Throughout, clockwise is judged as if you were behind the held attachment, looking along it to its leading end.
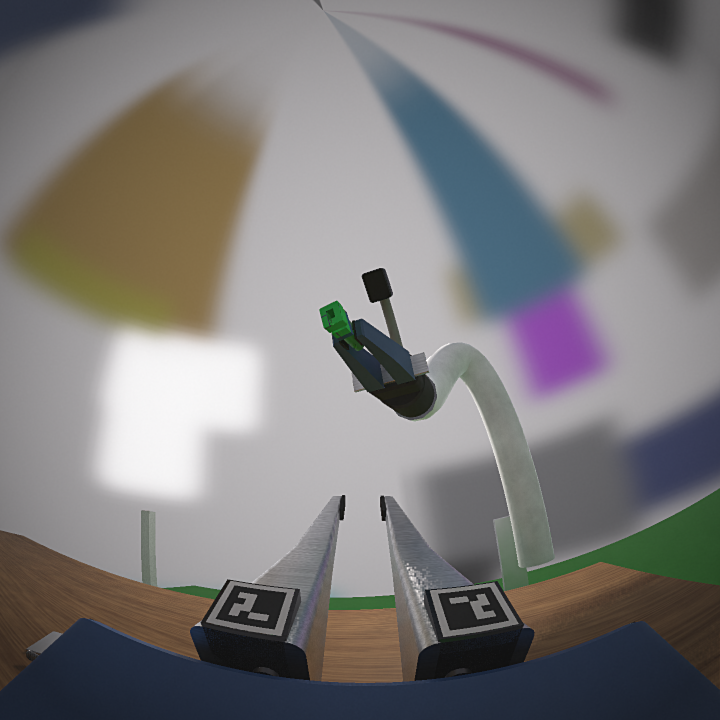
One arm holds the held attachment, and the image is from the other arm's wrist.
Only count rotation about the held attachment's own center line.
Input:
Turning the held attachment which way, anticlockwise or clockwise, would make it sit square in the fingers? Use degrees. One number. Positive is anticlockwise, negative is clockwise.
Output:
+8
